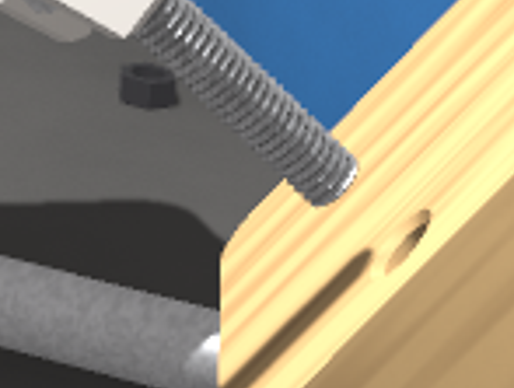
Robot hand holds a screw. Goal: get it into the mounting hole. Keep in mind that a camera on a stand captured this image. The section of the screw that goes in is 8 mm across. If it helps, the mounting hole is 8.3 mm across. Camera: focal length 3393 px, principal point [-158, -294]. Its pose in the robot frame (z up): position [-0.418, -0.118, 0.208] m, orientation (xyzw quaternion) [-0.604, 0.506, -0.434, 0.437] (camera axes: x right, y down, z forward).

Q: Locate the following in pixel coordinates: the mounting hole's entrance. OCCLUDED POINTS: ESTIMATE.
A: [400, 244]
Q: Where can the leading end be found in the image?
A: [335, 183]
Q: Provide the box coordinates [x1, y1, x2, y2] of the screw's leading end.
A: [310, 158, 359, 208]
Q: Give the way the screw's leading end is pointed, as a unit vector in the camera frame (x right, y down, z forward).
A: [0.70, 0.67, 0.24]
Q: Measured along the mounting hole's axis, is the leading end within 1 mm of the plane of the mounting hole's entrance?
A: No
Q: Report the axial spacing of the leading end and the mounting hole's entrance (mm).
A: 9.4
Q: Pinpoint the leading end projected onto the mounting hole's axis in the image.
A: [340, 193]
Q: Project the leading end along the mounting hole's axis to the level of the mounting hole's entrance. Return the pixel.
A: [394, 233]
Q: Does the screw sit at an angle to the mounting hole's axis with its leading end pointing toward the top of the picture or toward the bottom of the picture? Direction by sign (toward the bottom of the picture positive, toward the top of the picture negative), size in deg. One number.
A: 3
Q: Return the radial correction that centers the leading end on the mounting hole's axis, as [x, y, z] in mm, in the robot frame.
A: [-4.6, -0.4, 0.6]
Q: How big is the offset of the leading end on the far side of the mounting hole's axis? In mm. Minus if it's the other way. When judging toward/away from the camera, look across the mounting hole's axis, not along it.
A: 4.6
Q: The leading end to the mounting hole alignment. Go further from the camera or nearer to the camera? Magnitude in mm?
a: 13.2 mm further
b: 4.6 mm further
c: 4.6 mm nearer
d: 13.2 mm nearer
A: c
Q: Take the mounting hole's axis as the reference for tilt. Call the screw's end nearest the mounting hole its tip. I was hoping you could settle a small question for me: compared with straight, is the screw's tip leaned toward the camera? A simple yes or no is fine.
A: No
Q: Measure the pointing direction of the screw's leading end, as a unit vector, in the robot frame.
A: [0.16, -0.74, -0.65]
